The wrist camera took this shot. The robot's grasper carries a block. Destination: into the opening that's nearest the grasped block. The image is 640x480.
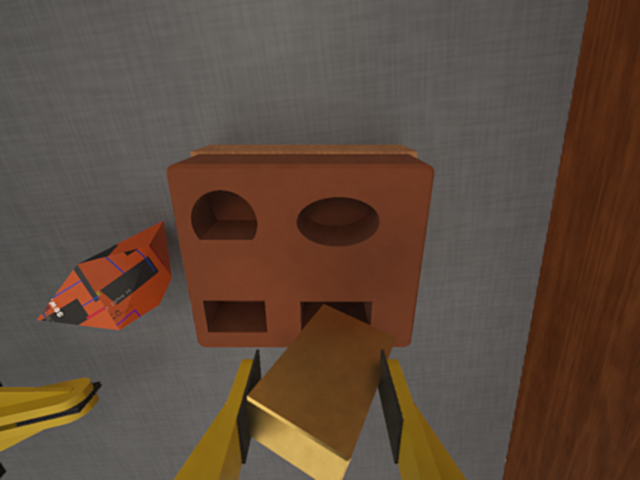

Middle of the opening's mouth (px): (335, 317)
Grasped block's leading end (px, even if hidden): (354, 333)
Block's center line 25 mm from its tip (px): (335, 366)
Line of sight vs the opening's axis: 36.5 degrees
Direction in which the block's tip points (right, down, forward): [0.42, -0.33, 0.85]
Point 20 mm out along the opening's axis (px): (337, 340)
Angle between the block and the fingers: 25.1 degrees
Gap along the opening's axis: 21.9 mm
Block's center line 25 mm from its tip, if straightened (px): (360, 371)
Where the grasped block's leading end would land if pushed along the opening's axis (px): (350, 308)
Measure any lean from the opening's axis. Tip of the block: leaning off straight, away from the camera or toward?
Away
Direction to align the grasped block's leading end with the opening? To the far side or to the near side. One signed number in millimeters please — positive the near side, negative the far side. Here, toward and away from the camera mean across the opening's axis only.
-5.0
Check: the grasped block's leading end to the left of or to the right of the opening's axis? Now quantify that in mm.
Right, 8.9 mm
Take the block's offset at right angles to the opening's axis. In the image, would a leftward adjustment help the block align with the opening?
Yes
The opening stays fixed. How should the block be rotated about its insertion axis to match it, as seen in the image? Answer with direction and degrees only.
counterclockwise 12.1 degrees
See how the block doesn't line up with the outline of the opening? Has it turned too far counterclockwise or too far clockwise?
clockwise
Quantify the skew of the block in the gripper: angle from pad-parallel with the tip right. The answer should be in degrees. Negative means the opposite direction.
25.0
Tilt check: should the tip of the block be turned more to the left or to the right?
left
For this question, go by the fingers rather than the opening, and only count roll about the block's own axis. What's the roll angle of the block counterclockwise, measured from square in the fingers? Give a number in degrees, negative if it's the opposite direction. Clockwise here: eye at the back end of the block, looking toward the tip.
-12.5
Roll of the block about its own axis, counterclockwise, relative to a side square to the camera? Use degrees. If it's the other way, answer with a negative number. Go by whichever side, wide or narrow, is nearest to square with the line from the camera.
9.2
